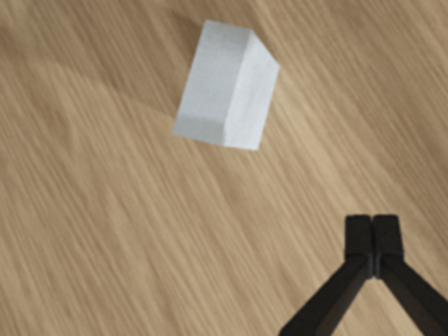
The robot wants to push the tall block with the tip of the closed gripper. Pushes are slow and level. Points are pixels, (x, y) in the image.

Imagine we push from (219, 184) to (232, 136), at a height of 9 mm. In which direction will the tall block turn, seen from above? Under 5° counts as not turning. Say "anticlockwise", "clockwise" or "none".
none
